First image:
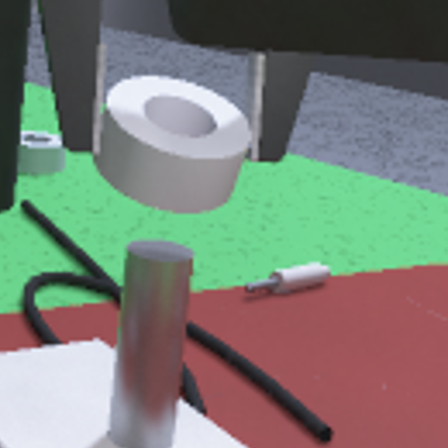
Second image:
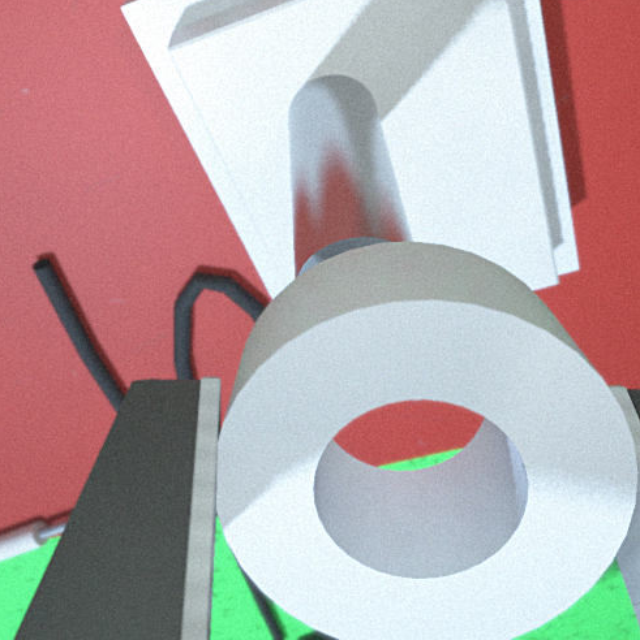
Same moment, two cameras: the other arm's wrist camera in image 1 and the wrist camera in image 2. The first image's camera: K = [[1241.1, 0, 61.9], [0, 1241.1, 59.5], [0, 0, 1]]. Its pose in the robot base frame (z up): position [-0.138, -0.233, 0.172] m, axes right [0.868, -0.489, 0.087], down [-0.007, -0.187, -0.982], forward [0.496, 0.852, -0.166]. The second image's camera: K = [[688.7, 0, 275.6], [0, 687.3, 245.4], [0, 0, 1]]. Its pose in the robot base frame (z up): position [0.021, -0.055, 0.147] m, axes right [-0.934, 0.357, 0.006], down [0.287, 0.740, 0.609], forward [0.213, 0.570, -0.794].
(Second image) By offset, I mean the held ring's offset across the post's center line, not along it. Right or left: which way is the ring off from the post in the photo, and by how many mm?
Right, 3 mm

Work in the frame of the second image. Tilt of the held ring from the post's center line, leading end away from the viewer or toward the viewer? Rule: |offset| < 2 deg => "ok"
away

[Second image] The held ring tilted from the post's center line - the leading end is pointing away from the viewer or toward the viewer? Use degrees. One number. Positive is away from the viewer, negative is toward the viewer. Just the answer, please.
20

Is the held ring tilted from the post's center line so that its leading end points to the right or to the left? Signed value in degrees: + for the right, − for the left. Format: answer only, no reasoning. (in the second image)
1

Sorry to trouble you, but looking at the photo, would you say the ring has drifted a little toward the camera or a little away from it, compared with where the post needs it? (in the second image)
toward

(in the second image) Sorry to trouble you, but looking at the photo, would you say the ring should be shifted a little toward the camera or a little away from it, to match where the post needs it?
away

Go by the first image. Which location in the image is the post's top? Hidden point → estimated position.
[160, 250]

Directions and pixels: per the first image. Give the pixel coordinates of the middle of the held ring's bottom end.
[162, 169]

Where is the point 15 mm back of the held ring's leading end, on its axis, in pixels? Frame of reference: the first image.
[179, 117]

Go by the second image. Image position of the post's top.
[358, 287]

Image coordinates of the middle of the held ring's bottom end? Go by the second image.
[401, 398]

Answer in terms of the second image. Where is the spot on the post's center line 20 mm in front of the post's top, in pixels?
[377, 409]

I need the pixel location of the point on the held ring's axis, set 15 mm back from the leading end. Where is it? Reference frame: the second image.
[418, 490]

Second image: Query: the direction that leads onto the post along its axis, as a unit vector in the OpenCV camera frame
[-0.01, -0.61, 0.79]

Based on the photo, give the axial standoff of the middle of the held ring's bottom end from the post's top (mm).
21 mm

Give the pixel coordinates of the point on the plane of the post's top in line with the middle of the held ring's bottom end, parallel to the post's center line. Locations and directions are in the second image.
[377, 271]

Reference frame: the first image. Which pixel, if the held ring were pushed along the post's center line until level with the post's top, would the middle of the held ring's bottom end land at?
[154, 253]

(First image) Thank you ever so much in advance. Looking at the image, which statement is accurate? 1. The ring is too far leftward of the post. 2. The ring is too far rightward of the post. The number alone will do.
1

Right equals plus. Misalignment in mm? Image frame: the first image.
-1 mm
